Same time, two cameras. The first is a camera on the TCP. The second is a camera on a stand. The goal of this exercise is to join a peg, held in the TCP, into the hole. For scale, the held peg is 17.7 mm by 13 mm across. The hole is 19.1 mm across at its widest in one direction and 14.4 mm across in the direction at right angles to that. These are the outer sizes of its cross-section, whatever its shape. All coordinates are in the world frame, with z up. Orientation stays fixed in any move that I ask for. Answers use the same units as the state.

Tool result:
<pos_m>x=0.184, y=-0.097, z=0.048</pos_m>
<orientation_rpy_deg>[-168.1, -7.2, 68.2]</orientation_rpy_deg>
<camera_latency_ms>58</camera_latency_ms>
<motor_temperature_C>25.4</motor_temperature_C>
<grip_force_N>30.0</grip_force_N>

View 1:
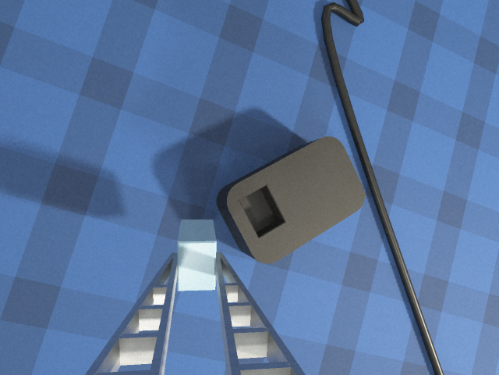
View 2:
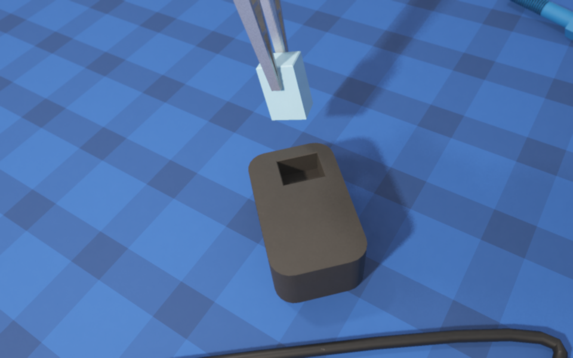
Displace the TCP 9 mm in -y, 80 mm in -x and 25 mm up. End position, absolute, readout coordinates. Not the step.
x=0.104, y=-0.106, z=0.073
